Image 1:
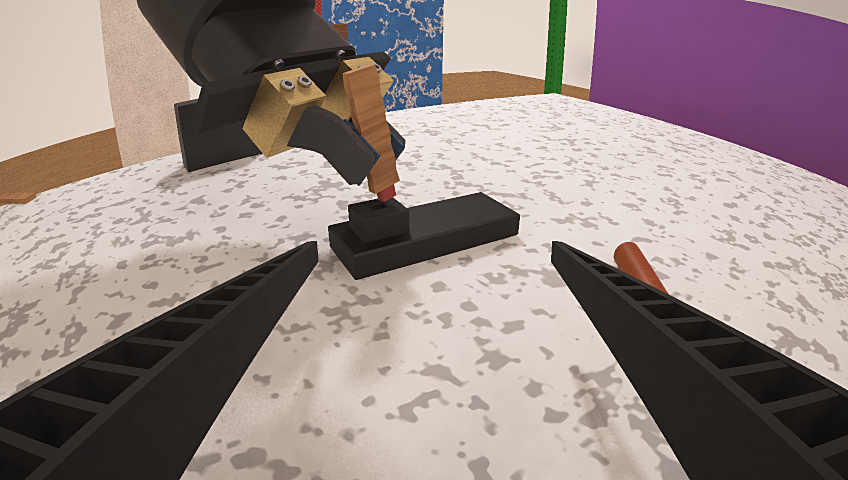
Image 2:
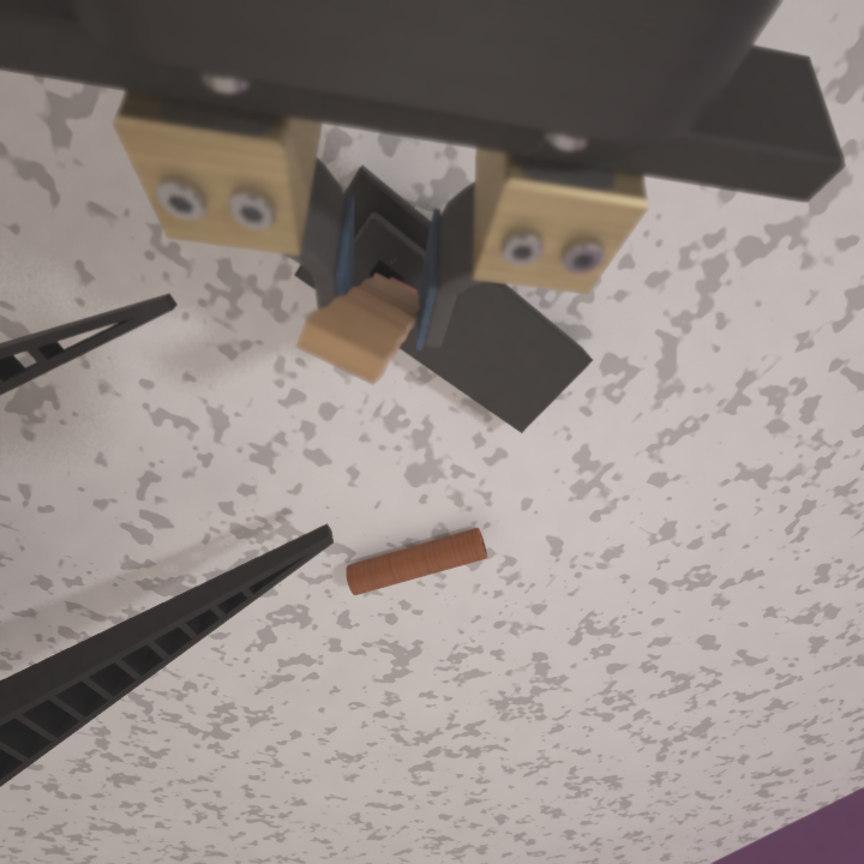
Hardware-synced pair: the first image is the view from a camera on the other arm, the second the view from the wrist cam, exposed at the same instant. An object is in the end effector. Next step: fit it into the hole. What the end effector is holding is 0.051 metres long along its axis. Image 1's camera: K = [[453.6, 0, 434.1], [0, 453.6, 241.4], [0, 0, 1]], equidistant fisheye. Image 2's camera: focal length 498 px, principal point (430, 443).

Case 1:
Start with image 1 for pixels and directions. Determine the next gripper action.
Swing the object's rear end 9.9 degrees right and 4.9 degrees away from the camera, pivoting on its tip. Roll it 12.1 degrees clockwise, as seen from its rear end. Move the object 3.7 mm left and 1.7 mm towards the camera. Then push it straight in.

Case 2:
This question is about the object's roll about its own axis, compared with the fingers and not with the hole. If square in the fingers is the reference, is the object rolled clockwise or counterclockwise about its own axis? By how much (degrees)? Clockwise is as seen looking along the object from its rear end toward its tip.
clockwise, 17.9 degrees
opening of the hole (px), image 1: (378, 207)
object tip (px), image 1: (387, 197)
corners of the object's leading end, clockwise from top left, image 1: (378, 199), (390, 193), (396, 195), (383, 202)
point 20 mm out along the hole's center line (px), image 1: (376, 157)
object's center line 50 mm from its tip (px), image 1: (359, 72)
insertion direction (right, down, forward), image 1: [-0.01, 0.88, 0.47]
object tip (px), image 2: (401, 291)
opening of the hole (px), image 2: (386, 277)
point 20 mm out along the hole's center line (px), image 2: (384, 302)
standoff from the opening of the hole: 3.1 mm
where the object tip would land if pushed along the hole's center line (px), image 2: (401, 287)
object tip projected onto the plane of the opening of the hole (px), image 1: (387, 204)
